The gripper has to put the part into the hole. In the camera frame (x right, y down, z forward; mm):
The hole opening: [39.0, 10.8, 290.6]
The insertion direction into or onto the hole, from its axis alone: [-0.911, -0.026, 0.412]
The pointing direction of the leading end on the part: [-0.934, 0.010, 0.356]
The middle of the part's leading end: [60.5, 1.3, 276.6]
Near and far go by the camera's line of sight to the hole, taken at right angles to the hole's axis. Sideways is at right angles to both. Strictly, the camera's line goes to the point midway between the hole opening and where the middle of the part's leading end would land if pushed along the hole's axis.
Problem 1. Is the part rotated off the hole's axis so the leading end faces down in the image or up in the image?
down
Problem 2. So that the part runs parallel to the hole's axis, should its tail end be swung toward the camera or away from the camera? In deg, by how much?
3° toward
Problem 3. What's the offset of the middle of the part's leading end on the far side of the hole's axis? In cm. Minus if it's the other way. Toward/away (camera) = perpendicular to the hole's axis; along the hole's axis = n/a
-0.4
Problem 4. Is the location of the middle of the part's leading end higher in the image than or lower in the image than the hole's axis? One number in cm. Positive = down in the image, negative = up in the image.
-1.0
